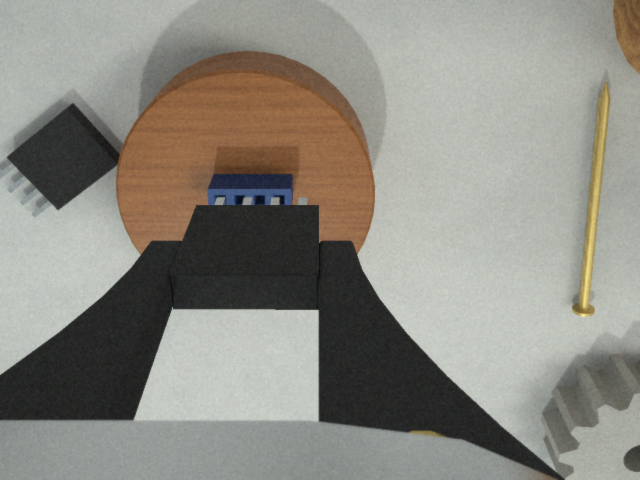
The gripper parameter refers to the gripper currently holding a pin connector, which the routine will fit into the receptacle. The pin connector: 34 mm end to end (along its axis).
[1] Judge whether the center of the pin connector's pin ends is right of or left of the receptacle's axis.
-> right
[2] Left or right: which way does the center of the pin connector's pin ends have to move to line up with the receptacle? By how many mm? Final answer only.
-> 3 mm left
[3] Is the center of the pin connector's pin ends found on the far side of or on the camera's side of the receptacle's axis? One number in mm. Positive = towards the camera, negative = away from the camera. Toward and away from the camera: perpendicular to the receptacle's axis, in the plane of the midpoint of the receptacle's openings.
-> 21
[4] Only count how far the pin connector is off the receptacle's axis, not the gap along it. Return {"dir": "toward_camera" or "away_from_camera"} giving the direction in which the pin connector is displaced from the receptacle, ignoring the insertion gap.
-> {"dir": "toward_camera"}
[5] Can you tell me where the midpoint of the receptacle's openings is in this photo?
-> (249,200)
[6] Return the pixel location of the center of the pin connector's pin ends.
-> (262,201)
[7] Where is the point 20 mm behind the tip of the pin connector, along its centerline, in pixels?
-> (252,249)
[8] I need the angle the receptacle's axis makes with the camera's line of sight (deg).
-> 23
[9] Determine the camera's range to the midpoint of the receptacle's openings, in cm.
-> 18.8 cm
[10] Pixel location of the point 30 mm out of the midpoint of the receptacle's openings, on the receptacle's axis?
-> (237,252)
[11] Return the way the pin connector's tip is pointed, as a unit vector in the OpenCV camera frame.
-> [0.00, -0.43, 0.90]
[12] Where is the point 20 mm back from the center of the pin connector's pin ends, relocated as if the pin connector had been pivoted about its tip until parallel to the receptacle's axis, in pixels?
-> (253,249)
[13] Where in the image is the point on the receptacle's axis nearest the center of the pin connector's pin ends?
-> (228,294)
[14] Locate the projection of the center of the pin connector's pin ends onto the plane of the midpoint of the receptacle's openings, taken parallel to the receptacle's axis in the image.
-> (276,125)
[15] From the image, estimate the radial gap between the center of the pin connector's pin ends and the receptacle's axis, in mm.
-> 21
